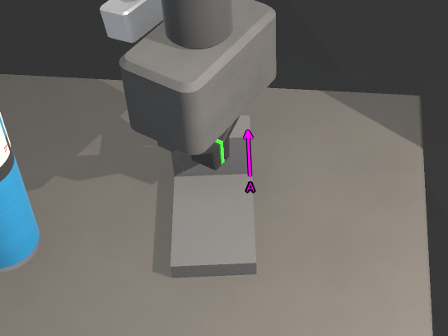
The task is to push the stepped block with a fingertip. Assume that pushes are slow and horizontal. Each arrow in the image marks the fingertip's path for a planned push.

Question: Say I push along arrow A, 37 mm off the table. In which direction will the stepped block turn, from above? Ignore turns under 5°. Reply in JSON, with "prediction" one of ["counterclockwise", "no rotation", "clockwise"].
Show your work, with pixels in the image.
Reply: The push goes from (249, 175) to (247, 131).
In the image, it goes mostly up.
The center of mass is at (212, 185). Projected to the push's height, it's at (211, 166).
The push's line passes right of the center of mass.
Pushing up, right of the center of mass, turns it counterclockwise.
Answer: {"prediction": "counterclockwise"}
